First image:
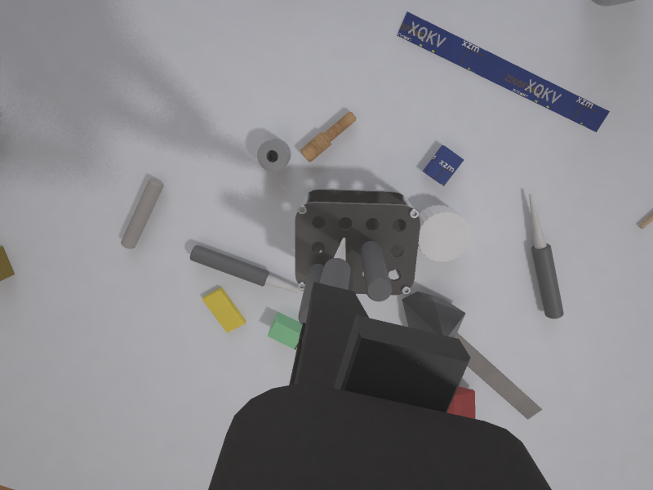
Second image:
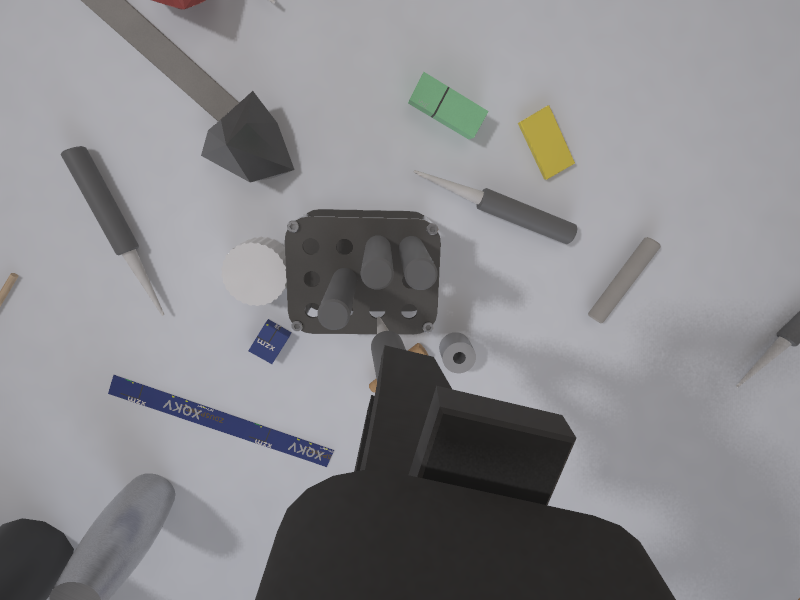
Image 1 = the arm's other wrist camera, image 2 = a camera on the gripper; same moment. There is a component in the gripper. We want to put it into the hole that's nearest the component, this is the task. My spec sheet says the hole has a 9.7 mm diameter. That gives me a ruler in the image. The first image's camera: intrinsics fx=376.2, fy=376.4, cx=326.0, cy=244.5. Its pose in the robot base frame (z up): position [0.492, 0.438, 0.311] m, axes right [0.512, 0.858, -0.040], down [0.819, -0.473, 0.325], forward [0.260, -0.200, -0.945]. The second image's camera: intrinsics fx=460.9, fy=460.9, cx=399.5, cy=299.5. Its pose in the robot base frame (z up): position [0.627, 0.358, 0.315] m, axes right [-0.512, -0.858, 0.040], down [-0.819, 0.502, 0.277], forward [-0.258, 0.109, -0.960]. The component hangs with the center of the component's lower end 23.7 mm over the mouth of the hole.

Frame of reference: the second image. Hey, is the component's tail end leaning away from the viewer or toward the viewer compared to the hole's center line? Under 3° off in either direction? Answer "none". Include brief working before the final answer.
If it were straight, the component would be seen about 18° from end-on
It's seen about 16° from end-on
Its tail end leans 18 - 16 = 2° toward the viewer, so its leading end points away from the viewer
Final answer: none

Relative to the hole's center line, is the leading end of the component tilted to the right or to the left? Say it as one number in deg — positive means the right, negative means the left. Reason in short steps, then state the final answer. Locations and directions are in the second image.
Leading end at [378, 318]
30 mm back along its center line: [383, 334]
If it were straight, that would be at [378, 337]
The difference has a component of 4.9 px to the right
At about 2.05 px/mm, that's 4.9 / 2.05 = 2.4 mm
Its tail end leans asin(2.4 / 30) = 5° that way, so its leading end points to the left
Final answer: -5

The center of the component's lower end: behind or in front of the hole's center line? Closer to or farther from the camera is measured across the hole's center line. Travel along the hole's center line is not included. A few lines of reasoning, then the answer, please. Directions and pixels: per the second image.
The second image: leading end at [378, 318], hole at [377, 311]
The first image: leading end at [344, 238], hole at [345, 223]
Let g be the gap along the axis, d the offset away from the second image's camera, and s the offset to the right in the second image
s ≈ 0.9 mm
In the second image it looks 3.7 mm out along the axis: 0.3 g + 0.95 d - 0.01 s = 3.7
In the first image it looks 9.9 mm out along the axis: 0.27 g - 0.96 d - 0.07 s = 9.9
Solving: g = 23.9 mm, d = -3.7 mm
Final answer: in front

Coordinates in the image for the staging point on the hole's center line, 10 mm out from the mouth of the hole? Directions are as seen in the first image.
[345, 227]

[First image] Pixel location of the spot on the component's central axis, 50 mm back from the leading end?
[336, 271]

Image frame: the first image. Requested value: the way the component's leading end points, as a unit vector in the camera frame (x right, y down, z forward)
[0.12, -0.37, 0.92]

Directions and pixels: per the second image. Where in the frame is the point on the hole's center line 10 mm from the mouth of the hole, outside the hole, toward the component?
[377, 316]

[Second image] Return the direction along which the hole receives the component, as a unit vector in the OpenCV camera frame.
[-0.04, -0.28, 0.96]

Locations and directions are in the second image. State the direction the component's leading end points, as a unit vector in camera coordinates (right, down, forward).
[-0.12, -0.23, 0.97]

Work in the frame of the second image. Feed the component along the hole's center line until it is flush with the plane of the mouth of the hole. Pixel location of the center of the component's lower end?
[378, 305]

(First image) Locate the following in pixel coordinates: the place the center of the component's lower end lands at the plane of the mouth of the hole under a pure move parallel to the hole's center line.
[344, 228]

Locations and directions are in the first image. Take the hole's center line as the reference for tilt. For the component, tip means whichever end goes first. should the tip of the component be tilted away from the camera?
yes

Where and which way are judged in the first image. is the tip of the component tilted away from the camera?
no

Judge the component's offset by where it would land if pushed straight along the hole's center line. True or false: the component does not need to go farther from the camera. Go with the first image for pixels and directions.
True

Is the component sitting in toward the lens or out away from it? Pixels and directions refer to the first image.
out
